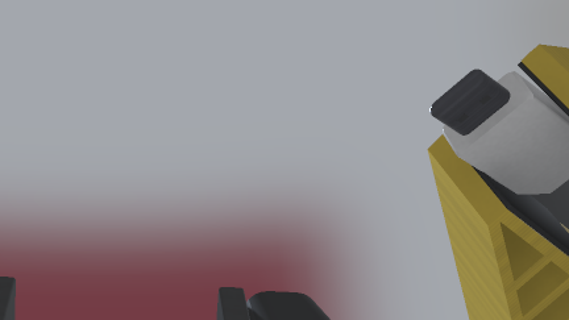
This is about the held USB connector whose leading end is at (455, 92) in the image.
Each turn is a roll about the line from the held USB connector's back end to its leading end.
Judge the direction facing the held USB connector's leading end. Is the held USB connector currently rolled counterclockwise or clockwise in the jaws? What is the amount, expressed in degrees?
Clockwise, 6°

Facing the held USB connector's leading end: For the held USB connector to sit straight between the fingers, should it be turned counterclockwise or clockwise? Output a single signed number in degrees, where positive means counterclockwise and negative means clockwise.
6

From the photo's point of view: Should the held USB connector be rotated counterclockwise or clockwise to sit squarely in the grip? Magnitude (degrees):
Counterclockwise, 6°
